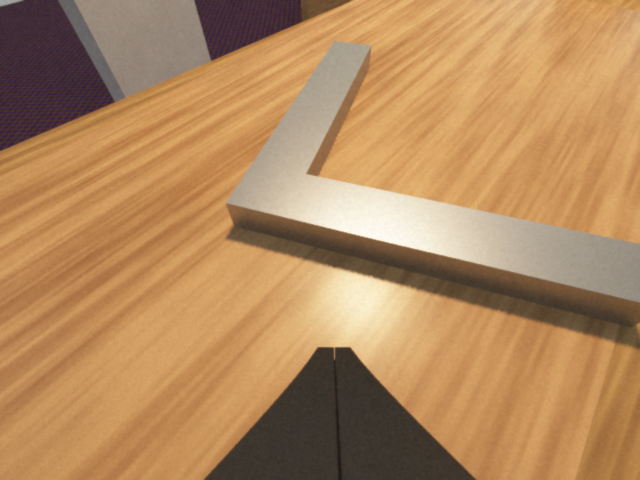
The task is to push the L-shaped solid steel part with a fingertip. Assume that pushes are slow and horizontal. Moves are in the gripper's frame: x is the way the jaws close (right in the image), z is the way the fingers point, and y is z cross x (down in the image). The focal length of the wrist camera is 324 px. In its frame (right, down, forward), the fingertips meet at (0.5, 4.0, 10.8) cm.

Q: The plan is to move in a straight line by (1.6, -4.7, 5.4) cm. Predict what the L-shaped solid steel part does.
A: It slides along with almost no turn.

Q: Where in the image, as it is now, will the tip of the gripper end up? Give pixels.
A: (366, 201)

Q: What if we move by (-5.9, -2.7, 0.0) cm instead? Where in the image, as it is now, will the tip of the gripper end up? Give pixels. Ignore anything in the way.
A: (150, 282)
